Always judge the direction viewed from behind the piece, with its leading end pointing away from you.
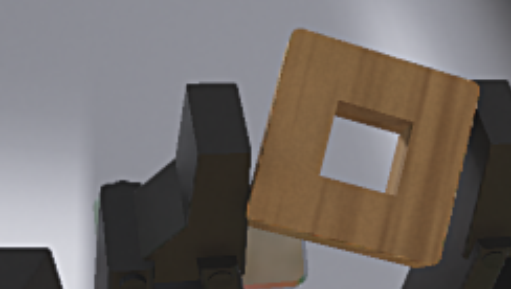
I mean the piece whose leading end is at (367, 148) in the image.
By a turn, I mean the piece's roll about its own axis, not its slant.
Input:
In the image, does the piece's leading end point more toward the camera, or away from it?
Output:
toward
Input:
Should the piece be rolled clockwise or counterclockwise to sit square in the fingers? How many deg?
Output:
18.4° clockwise
